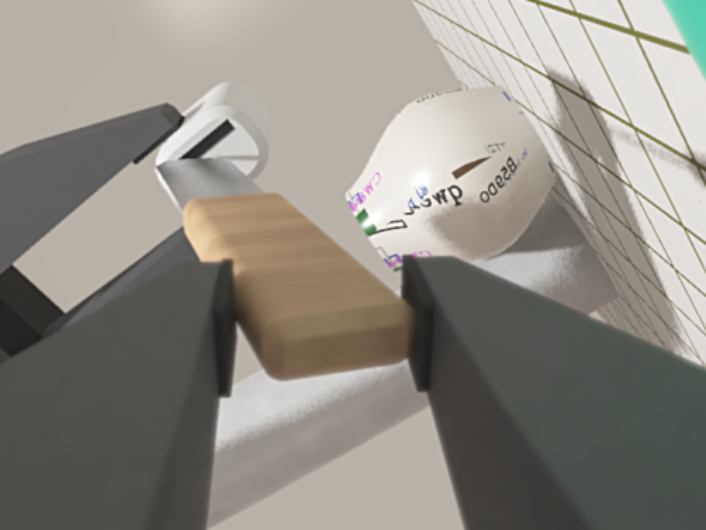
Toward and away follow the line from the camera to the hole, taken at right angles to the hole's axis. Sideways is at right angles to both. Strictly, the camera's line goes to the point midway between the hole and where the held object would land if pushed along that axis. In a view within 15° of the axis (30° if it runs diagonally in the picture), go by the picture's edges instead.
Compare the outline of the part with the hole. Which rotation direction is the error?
Clockwise
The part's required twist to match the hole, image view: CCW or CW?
CCW
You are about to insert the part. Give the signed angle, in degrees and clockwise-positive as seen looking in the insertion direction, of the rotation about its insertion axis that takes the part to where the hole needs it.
-38°
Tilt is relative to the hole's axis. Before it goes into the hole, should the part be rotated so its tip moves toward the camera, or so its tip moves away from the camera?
It should be rotated so its tip moves toward the camera.
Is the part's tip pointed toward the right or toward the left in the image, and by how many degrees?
Toward the left, 12°
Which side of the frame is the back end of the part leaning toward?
Right
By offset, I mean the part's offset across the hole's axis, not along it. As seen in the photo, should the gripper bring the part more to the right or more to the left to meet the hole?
It should bring it more to the right.
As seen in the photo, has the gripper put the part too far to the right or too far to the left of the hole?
It has put it too far to the left.
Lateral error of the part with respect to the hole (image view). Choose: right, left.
Left
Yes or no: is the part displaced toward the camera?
No
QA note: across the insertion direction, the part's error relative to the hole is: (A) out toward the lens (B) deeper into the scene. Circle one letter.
B
